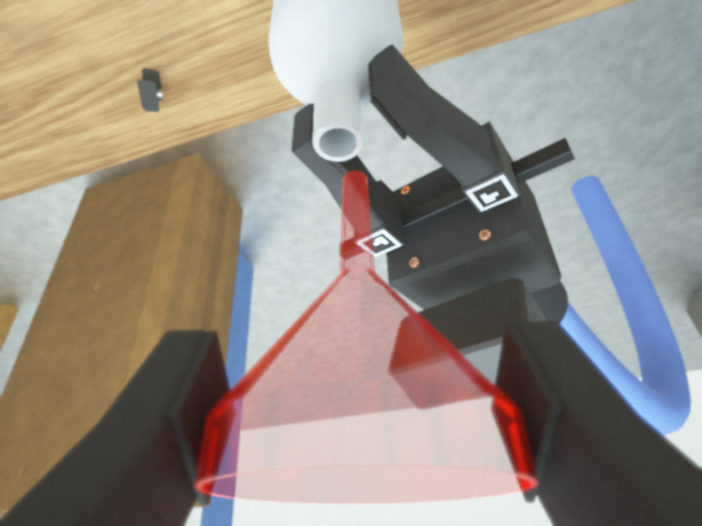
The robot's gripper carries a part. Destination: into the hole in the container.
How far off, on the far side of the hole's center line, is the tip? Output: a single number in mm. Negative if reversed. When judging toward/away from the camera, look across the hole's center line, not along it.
-9.5
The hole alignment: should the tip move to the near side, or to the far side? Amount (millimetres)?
far side, 9.5 mm
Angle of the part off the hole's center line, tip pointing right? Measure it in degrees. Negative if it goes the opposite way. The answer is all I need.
1
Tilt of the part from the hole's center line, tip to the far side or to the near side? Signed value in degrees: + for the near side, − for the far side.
-1
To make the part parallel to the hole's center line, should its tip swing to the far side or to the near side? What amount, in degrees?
near side, 1 degree
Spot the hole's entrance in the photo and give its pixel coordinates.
(338, 143)
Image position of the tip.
(354, 179)
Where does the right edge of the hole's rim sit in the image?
(357, 142)
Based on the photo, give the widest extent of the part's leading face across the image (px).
24 px
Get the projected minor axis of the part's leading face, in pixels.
17 px
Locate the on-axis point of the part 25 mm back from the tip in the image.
(357, 256)
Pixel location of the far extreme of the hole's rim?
(338, 158)
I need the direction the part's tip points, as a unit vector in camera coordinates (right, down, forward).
[0.00, -0.83, 0.56]
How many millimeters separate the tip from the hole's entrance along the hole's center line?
24.8 mm
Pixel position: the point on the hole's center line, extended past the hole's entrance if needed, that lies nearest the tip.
(339, 203)
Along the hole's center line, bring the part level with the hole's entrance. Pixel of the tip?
(352, 118)
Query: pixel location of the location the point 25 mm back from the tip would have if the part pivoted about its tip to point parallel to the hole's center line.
(358, 257)
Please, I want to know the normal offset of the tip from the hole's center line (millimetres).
10.5 mm
